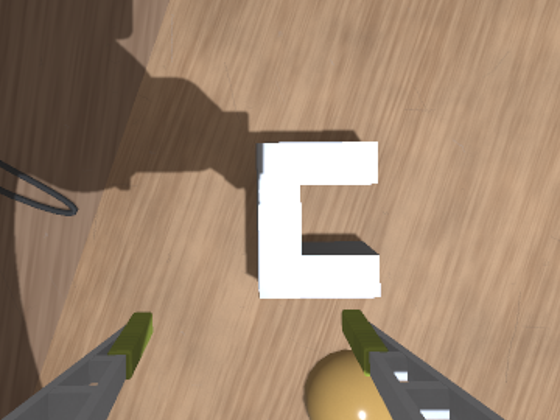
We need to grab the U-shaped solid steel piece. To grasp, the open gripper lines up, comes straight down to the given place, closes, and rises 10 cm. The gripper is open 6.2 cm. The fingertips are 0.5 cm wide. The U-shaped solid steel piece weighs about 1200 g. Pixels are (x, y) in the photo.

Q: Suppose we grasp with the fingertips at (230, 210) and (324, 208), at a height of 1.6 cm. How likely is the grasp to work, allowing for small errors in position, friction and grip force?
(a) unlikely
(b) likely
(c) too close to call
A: b
